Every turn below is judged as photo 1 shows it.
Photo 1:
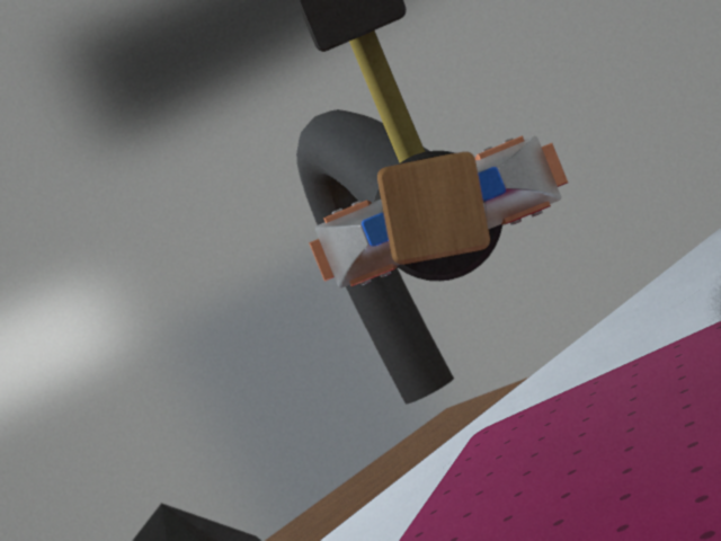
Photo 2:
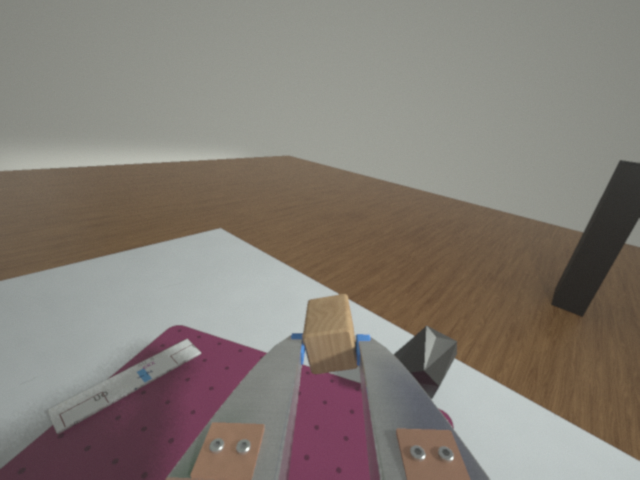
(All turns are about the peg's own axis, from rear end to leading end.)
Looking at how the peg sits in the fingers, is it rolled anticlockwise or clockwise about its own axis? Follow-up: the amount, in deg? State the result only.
11 degrees clockwise
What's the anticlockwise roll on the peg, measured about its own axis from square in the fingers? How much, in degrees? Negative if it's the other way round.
-11
